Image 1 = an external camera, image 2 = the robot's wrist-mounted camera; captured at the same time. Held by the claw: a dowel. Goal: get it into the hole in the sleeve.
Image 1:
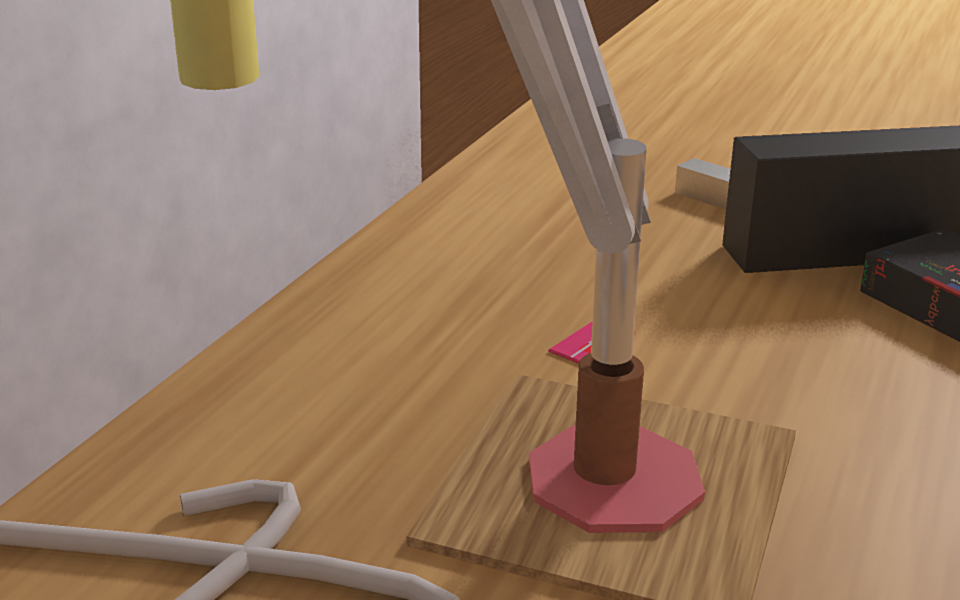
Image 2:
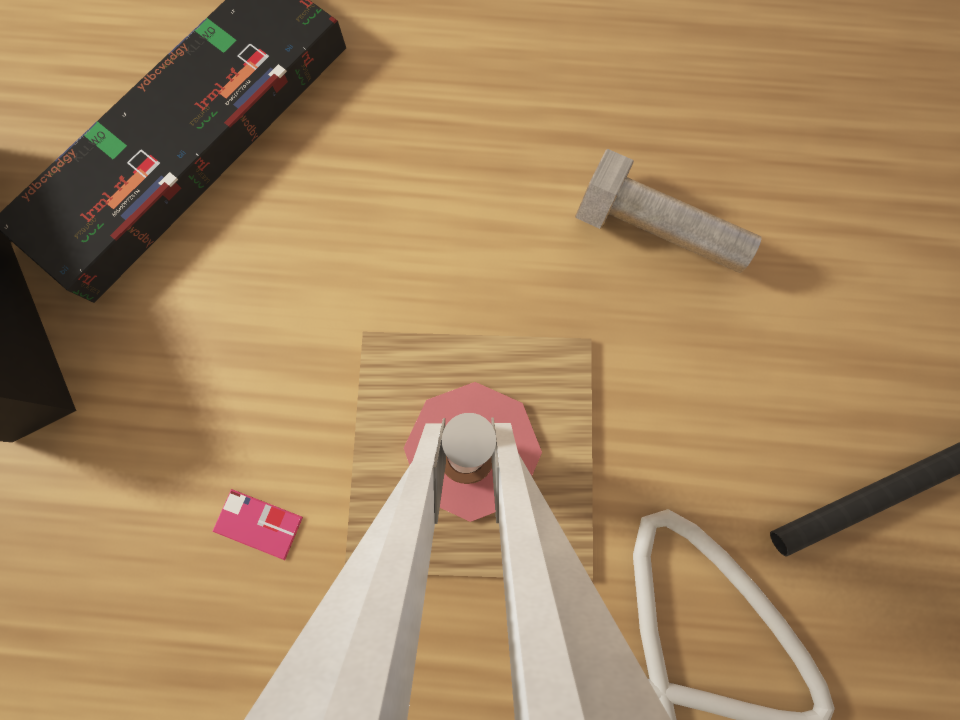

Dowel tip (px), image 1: (611, 353)
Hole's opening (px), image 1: (611, 365)
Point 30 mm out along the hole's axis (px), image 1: (617, 269)
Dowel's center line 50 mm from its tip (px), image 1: (621, 191)
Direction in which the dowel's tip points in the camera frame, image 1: [0.01, 0.87, 0.49]
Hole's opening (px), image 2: (466, 454)
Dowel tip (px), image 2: (466, 454)
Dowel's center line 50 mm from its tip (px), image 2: (468, 443)
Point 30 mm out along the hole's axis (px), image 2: (463, 449)
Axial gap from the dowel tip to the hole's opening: 4 mm
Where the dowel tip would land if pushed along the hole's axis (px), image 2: (466, 455)
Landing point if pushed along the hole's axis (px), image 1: (610, 365)

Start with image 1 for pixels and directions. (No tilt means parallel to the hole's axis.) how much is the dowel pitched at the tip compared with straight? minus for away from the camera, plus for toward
-2°

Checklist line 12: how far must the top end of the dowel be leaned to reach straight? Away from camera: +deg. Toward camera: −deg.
2°

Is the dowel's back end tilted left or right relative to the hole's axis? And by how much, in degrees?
0 degrees

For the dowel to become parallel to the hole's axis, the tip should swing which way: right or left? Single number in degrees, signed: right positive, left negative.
0

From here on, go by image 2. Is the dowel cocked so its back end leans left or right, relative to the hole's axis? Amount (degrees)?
Right, 2 degrees

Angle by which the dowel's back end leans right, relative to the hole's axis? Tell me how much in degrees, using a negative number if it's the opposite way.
2
